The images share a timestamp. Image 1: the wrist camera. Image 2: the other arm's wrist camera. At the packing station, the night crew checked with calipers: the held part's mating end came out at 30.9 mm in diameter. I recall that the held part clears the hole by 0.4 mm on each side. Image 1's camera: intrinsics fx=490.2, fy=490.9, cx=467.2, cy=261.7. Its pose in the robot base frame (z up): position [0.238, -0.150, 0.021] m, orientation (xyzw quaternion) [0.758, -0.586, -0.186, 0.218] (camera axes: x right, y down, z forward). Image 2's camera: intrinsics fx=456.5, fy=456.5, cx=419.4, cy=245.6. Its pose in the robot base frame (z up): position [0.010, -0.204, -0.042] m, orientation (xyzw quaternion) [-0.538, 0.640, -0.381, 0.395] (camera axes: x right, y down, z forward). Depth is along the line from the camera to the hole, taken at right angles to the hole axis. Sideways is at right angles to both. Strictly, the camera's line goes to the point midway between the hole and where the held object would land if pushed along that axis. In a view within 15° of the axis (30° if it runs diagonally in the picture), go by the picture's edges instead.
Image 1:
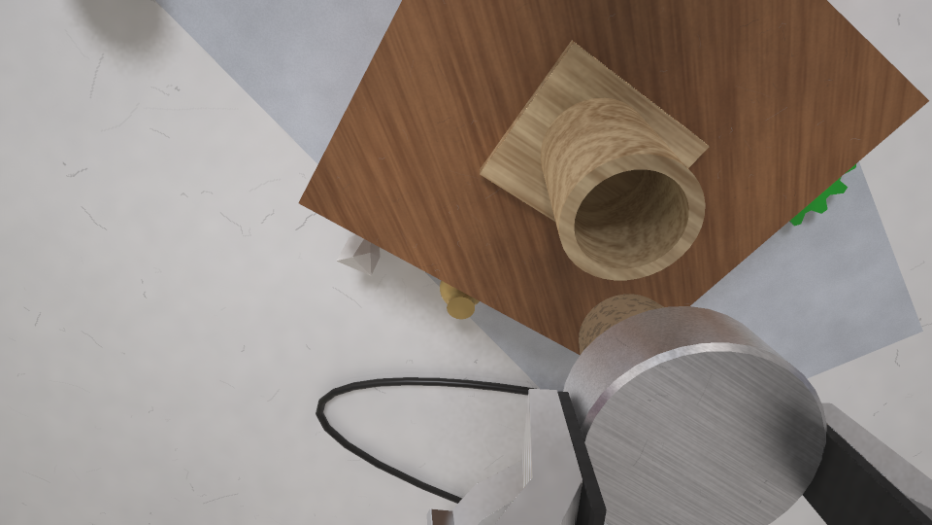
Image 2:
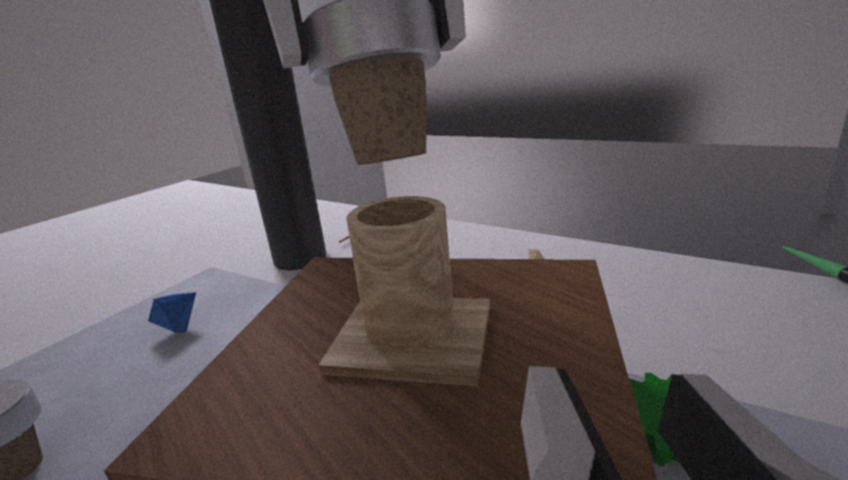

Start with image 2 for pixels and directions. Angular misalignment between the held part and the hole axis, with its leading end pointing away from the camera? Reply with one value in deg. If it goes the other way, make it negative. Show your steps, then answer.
If it were straight, the held part would be seen about 78° from end-on
It's seen about 92° from end-on
Its rear end leans 92 - 78 = 14° away from the camera, so its leading end points towards the camera
=> -14
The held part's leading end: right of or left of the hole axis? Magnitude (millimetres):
right, 1.0 mm
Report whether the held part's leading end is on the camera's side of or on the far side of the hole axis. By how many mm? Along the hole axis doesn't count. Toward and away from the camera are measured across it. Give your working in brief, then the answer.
Image 2: leading end at (392, 159), hole at (395, 211)
Image 1: leading end at (624, 336), hole at (630, 222)
Let g be the gap along the axis, d the offset away from image 2's camera, and s the offset to the right in image 2
s ≈ 1.0 mm
In image 2 it looks 17.8 mm out along the axis: 0.95 g + 0.32 d = 17.8
In image 1 it looks -14.4 mm across the axis (right is positive): 0.75 d + 0.67 s = -14.4
Solving: g = 25.5 mm, d = -20.1 mm
=> camera's side, 20.1 mm
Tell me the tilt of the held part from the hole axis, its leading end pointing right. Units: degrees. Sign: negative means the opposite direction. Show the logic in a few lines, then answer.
Leading end at (392, 159)
30 mm back along its center line: (376, 67)
If it were straight, that would be at (380, 64)
The difference has a component of 4.9 px left
At about 3.12 px/mm, that's 4.9 / 3.12 = 1.6 mm
Its rear end leans asin(1.6 / 30) = 3° that way, so its leading end points right
=> 3
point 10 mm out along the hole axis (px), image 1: (640, 240)
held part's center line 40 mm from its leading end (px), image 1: (688, 437)
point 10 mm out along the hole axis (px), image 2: (392, 187)
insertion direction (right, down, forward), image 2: [0.10, 0.91, 0.40]
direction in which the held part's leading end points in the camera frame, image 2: [0.17, 0.97, 0.16]
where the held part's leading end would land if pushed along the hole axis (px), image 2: (400, 229)
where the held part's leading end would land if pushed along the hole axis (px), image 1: (604, 279)
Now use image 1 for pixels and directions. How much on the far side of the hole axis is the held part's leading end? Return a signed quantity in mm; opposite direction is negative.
15.3
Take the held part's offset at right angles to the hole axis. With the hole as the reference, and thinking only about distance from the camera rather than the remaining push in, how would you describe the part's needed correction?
Closer to the camera
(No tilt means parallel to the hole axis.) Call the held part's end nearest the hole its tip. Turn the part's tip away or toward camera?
toward
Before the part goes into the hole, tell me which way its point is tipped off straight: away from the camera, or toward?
Away
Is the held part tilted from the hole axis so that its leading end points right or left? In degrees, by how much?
left, 8°
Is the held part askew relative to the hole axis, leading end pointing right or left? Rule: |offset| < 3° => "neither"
left
